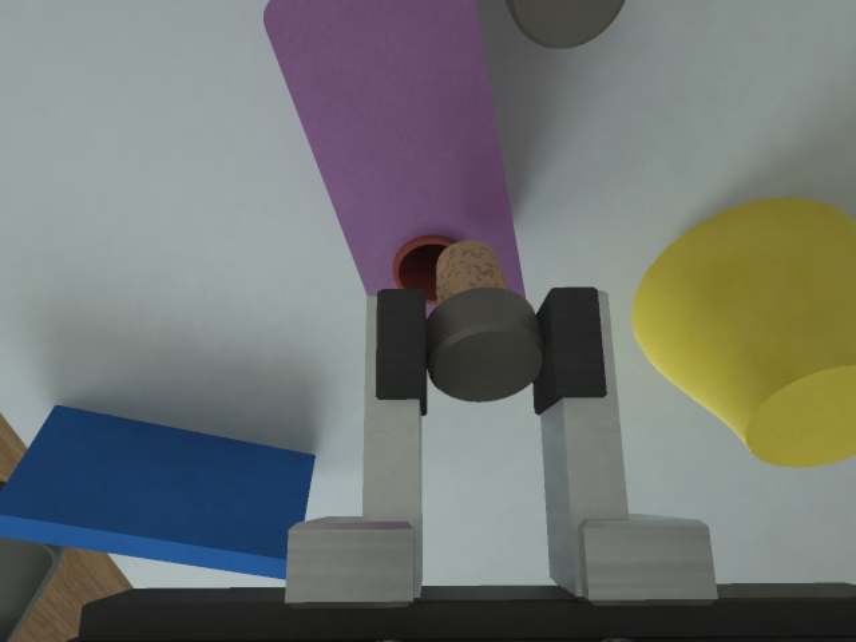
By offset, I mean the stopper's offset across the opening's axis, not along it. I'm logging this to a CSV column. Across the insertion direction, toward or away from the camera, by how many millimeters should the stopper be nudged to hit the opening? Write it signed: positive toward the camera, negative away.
-6
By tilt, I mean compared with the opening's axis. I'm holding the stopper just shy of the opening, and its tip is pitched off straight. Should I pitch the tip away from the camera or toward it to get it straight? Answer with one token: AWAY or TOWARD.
AWAY
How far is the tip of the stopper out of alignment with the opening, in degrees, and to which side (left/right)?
5 degrees, left
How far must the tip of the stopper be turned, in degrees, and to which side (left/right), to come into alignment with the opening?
5 degrees, right
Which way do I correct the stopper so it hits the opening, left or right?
left
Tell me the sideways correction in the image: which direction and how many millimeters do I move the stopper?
Left, 8 mm
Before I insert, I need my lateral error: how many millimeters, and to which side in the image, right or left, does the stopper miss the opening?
8 mm, right
